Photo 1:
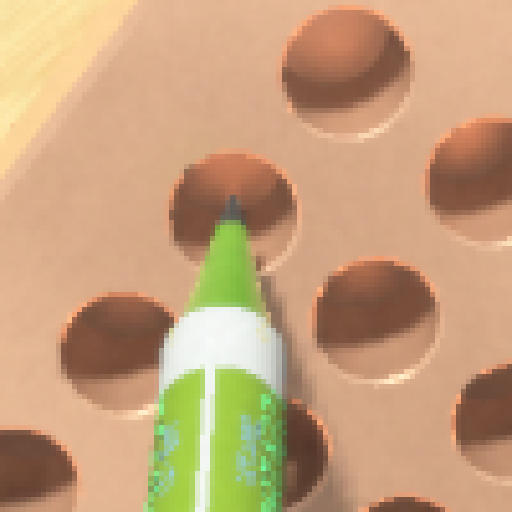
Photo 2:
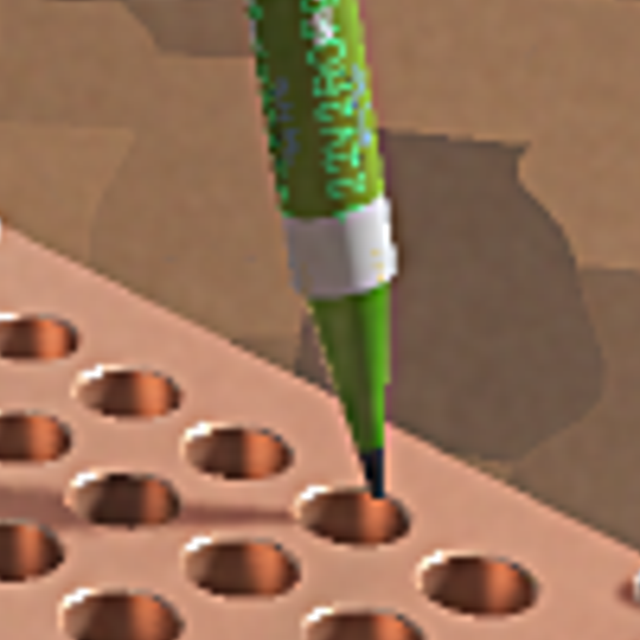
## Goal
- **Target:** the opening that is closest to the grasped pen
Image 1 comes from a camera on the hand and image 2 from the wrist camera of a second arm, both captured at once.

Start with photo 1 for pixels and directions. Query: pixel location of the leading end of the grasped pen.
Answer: (233, 199)

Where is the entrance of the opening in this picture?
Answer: (233, 216)

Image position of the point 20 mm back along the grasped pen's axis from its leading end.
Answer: (225, 329)

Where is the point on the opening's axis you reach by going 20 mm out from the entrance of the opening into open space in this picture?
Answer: (242, 284)

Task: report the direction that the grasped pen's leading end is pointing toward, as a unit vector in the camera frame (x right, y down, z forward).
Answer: [0.06, -0.53, 0.85]

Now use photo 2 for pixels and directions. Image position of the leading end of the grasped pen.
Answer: (377, 498)

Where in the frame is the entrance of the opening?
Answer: (352, 515)

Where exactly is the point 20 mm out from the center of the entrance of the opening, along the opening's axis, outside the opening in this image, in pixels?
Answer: (381, 337)

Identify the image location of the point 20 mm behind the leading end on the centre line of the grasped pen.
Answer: (349, 314)

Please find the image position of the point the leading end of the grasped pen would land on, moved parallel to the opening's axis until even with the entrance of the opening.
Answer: (374, 517)

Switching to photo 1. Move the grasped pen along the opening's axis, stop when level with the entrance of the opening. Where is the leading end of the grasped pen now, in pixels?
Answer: (232, 193)

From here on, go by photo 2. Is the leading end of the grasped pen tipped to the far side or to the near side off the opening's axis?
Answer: near side

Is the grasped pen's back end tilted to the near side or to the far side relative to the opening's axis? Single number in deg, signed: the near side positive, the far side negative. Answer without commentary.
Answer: -4

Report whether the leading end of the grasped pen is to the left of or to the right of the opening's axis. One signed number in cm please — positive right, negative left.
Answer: 0.22

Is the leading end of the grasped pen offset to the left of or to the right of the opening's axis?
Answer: right

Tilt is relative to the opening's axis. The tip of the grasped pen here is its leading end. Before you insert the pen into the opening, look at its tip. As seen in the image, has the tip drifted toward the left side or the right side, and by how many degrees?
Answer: The right side, 16 degrees
